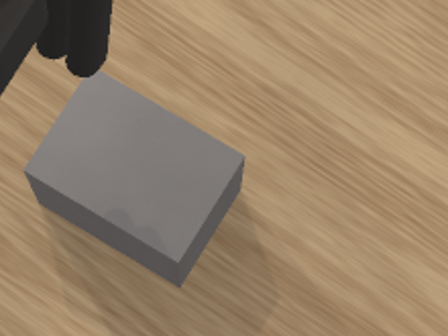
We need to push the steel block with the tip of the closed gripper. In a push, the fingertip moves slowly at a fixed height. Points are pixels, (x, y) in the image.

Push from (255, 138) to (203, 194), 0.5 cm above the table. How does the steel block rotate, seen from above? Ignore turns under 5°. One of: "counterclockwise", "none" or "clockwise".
clockwise
